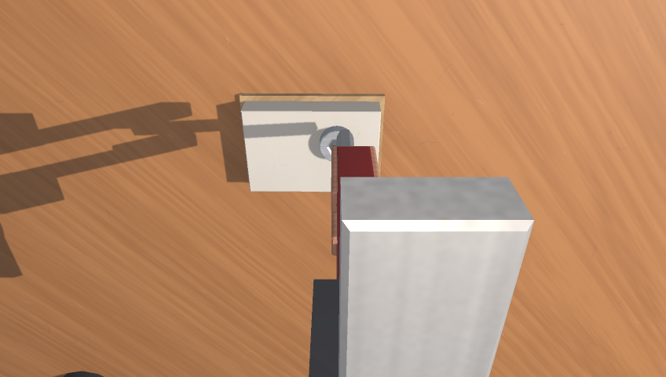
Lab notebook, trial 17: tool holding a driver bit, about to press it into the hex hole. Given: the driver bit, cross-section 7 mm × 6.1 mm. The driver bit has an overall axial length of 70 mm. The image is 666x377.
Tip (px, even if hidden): (344,136)
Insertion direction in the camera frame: [0.01, -0.54, 0.84]
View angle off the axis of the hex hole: 27 deg

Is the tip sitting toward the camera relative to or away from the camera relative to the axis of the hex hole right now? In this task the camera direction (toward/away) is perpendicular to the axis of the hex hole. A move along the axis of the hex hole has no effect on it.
Toward

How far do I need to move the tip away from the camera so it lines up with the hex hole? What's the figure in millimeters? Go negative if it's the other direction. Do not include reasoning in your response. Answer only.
10.5
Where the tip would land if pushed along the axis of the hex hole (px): (344,126)
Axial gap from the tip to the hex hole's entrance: 9.8 mm
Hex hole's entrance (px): (336,147)

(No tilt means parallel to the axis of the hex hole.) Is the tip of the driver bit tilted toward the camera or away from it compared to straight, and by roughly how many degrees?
Away from the camera, 10°

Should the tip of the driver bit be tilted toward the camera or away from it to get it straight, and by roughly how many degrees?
Toward the camera, 10°
